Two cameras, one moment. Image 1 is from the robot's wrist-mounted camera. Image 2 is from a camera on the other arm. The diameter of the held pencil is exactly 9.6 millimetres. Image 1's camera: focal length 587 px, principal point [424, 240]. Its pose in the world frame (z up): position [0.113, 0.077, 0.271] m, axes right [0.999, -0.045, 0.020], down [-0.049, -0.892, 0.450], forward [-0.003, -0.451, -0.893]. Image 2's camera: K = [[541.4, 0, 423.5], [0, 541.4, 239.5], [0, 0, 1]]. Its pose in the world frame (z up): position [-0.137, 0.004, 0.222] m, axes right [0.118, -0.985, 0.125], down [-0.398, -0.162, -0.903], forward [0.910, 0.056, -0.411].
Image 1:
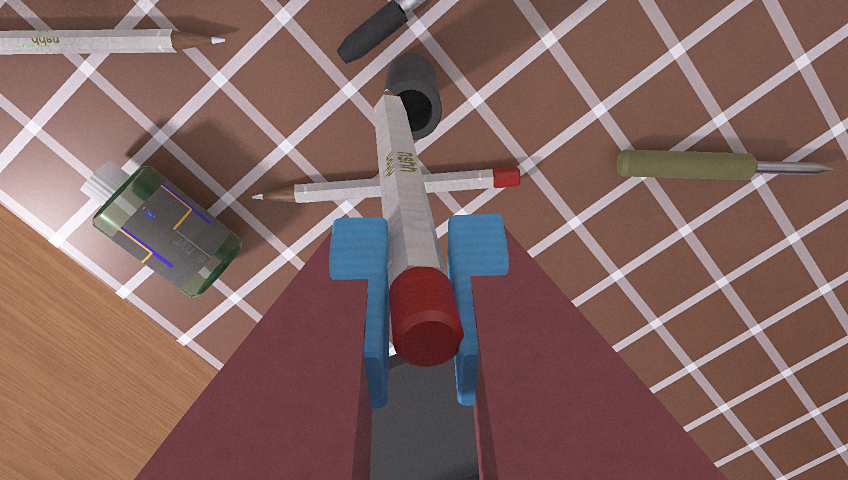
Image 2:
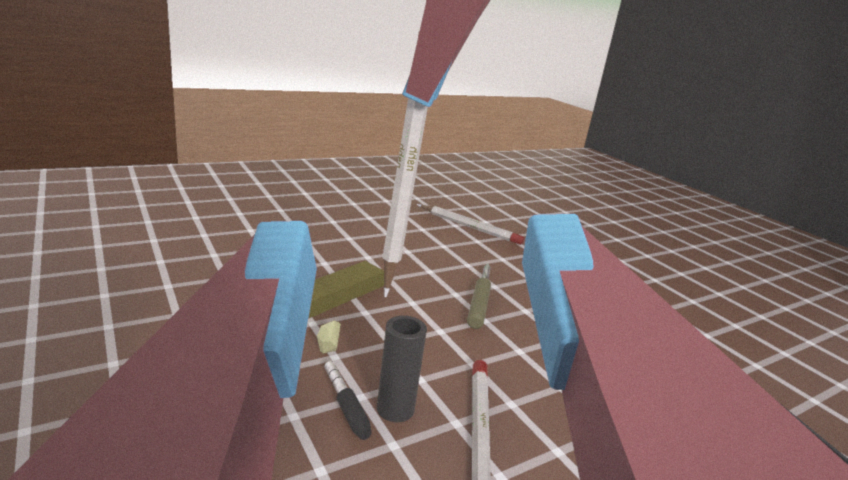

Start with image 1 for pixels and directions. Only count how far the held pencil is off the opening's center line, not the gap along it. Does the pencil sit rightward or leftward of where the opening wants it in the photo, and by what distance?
Leftward, 8 mm
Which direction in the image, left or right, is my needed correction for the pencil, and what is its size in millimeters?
Right, 8 mm
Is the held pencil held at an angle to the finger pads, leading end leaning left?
Yes
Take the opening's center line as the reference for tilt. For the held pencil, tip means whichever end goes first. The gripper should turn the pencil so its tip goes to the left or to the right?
So the tip goes to the right.
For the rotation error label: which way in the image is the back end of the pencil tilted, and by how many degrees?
Right, 5°
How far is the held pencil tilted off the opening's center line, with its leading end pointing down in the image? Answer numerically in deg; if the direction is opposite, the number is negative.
-2
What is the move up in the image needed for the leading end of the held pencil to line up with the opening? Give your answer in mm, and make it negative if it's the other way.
-12
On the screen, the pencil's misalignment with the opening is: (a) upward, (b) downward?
(a) upward
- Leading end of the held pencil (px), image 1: [386, 90]
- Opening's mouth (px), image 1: [411, 111]
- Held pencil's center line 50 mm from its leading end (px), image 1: [395, 142]
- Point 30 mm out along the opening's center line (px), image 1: [411, 134]
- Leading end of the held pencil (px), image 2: [385, 296]
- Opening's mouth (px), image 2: [406, 326]
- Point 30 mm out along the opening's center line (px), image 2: [413, 278]
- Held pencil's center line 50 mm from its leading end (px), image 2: [400, 205]
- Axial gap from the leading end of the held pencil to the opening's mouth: 20 mm
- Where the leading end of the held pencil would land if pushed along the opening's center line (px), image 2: [381, 329]
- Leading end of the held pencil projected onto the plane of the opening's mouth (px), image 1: [388, 77]
